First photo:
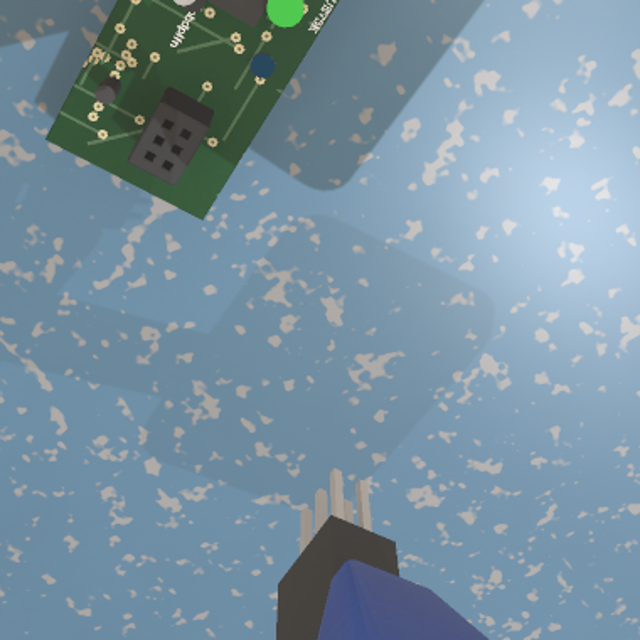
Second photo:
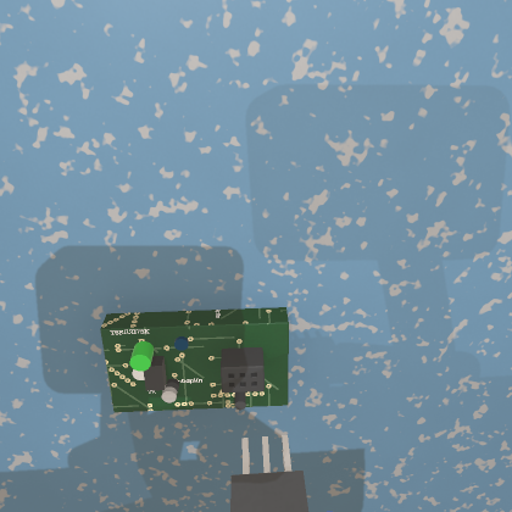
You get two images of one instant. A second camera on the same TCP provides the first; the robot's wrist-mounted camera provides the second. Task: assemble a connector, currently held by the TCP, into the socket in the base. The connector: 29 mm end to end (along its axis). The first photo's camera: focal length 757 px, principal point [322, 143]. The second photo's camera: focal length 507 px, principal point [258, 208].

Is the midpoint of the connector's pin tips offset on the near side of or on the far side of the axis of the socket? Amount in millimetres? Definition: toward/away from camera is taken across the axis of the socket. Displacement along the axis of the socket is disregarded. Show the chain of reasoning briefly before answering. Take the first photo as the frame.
The first photo: leading end at [333, 498], socket at [167, 145]
The second photo: leading end at [265, 446], socket at [242, 380]
Let g be the gap along the axis, d the offset away from the first photo's camera, and s the offset to the right in the first photo
s ≈ 30.5 mm
In the first photo it looks 31.3 mm out along the axis: 0.4 g + 0.88 d - 0.25 s = 31.3
In the second photo it looks 11.2 mm out along the axis: 0.65 g - 0.3 d - 0.69 s = 11.2
Solving: g = 57.9 mm, d = 17.9 mm
Answer: Far side, 17.9 mm

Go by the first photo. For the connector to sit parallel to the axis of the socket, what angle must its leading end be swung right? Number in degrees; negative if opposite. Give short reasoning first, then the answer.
Leading end at [333, 498]
10 mm back along its center line: [336, 572]
If it were straight, that would be at [337, 573]
The difference has a component of 1.4 px left
At about 9.24 px/mm, that's 1.4 / 9.24 = 0.2 mm
Its back end leans asin(0.2 / 10) = 1° that way, so its leading end points right
Answer: -1
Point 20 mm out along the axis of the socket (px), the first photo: [146, 194]
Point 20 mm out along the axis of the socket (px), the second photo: [243, 430]
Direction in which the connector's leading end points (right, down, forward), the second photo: [-0.04, -0.39, 0.92]
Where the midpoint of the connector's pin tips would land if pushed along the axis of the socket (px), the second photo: [255, 281]
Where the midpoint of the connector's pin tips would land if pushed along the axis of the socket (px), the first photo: [320, 253]
